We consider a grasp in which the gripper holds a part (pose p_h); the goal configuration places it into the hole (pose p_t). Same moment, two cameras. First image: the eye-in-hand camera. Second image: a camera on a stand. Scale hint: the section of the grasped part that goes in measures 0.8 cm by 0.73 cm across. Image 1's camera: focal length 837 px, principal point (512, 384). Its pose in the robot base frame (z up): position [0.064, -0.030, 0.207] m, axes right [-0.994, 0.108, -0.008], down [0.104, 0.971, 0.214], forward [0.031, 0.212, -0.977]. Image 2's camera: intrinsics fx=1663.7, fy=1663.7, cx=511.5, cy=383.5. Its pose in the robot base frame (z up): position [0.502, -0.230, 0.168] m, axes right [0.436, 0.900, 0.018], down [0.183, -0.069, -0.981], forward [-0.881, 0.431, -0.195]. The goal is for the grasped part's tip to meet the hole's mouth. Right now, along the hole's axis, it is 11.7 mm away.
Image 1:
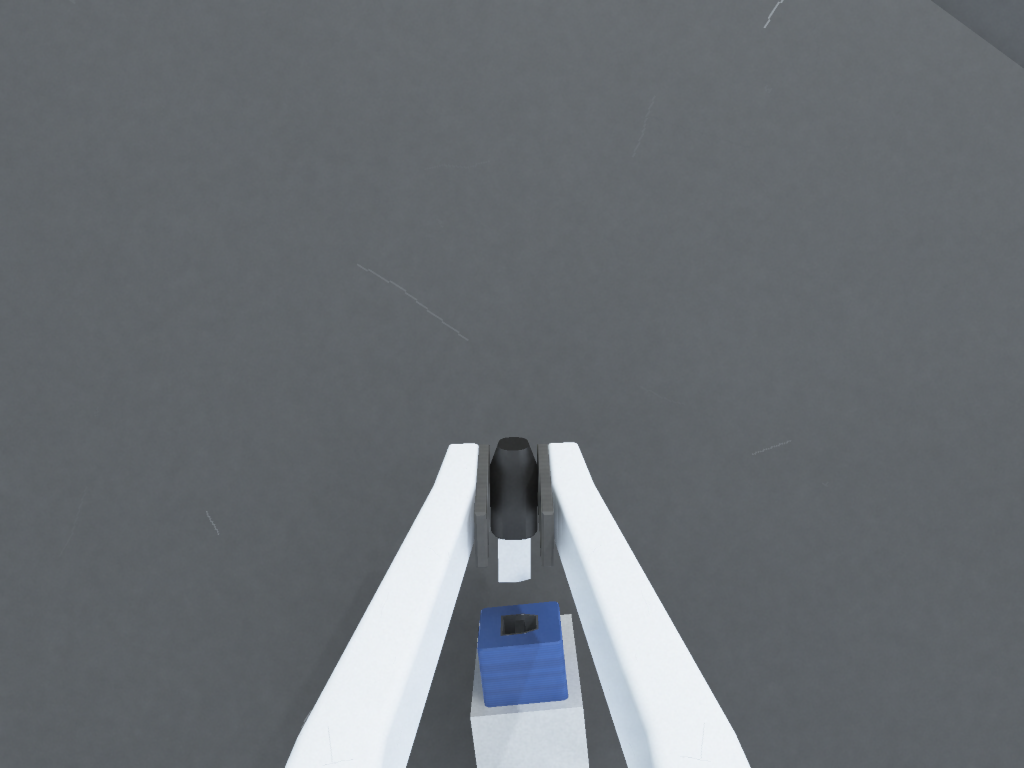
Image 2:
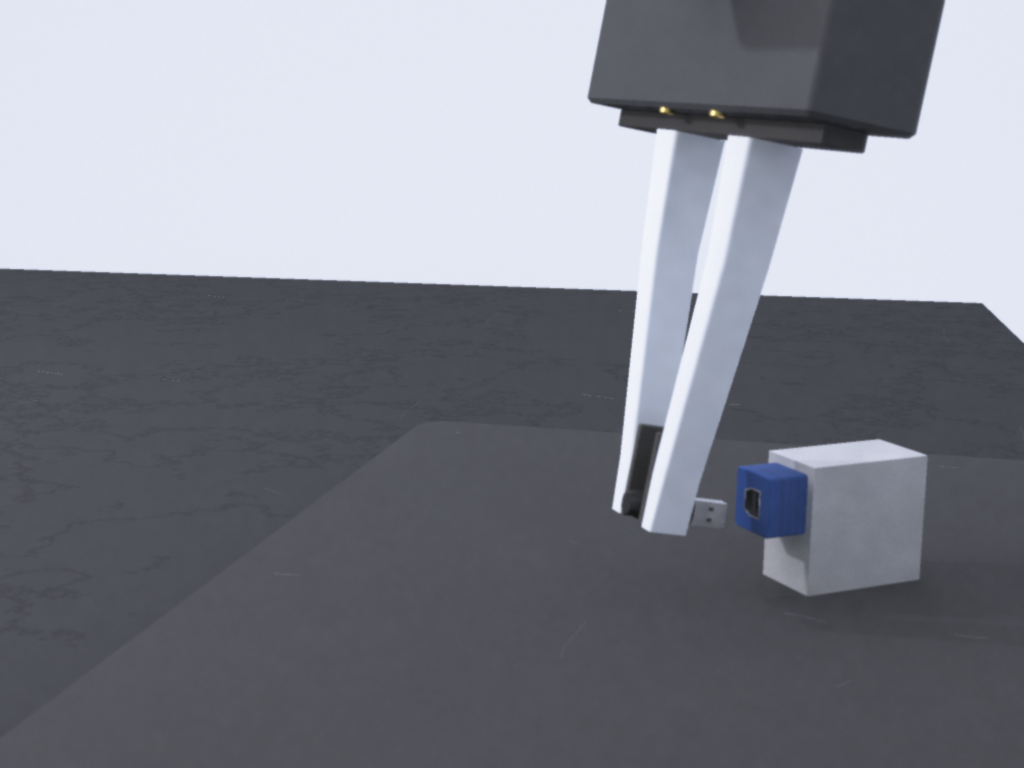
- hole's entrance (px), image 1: (519, 623)
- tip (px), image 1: (514, 572)
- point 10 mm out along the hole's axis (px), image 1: (514, 584)
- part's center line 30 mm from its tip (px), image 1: (513, 457)
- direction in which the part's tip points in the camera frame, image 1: [0.01, 0.92, 0.39]
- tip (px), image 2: (720, 513)
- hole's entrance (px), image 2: (752, 502)
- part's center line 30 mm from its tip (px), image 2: (635, 503)
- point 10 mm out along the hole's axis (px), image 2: (725, 505)
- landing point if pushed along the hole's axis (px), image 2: (751, 509)
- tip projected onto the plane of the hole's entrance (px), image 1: (520, 618)
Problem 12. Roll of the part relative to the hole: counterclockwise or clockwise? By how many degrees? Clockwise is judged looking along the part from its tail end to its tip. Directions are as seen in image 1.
0 degrees
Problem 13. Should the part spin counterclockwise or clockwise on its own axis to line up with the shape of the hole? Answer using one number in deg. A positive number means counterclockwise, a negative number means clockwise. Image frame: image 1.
0
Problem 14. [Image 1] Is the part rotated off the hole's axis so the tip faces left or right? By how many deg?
left, 5 degrees
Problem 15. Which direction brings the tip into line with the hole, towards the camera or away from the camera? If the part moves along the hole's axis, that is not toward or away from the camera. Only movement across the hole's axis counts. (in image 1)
towards
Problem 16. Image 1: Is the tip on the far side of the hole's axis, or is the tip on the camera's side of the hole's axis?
far side
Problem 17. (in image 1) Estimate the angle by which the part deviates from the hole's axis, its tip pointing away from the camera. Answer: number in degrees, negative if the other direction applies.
11
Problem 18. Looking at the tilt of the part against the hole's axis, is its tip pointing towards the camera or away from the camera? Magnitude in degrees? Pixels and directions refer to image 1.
away, 11 degrees
